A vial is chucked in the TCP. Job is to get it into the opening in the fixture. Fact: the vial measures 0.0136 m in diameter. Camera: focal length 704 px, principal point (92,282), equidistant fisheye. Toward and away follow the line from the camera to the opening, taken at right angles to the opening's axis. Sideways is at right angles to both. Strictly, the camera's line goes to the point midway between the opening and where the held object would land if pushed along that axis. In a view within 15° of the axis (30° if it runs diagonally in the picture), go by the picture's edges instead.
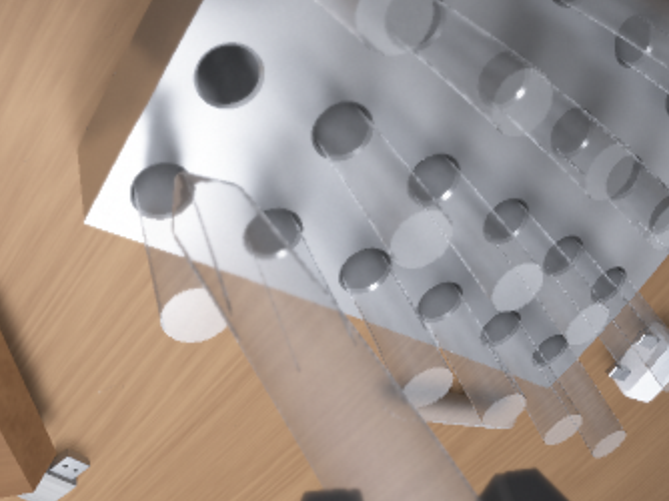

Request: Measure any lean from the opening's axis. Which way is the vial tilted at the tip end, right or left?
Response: Left

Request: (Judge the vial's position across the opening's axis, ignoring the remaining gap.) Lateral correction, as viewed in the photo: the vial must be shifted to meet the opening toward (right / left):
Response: Right
